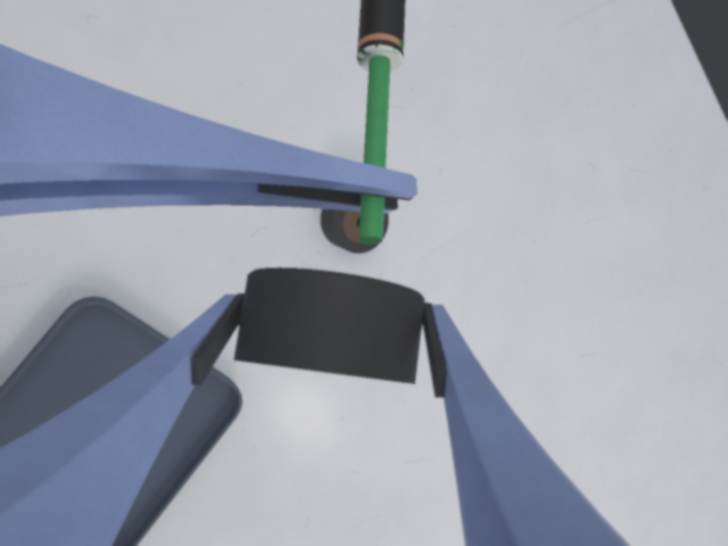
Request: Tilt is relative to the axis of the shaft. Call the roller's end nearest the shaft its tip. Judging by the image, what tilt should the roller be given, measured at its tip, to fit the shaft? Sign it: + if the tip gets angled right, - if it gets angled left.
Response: -4°
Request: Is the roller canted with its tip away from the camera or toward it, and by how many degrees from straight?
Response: Tip toward the camera, 6°
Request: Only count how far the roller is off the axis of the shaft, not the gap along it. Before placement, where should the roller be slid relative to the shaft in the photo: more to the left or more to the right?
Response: It should be slid more to the right.
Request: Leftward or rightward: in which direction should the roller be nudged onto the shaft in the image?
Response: Rightward
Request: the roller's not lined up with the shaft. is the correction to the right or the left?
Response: to the right
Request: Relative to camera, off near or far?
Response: Near
